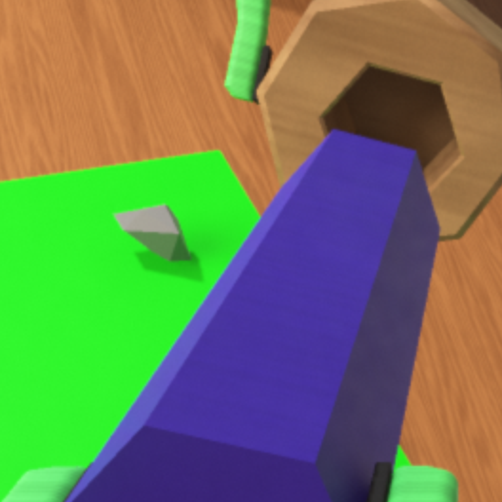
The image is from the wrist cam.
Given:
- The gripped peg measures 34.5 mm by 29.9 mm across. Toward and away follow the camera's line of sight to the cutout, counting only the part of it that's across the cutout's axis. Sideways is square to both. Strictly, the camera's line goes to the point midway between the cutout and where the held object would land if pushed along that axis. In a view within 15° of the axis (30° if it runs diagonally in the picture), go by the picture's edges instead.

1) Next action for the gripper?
It's lined up and straight, so slide it straight in.
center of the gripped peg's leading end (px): (361, 208)
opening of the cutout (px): (392, 137)
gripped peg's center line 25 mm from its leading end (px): (344, 248)
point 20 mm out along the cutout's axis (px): (383, 157)
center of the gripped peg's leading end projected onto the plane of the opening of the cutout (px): (392, 137)
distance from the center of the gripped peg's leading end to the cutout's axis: 0 mm
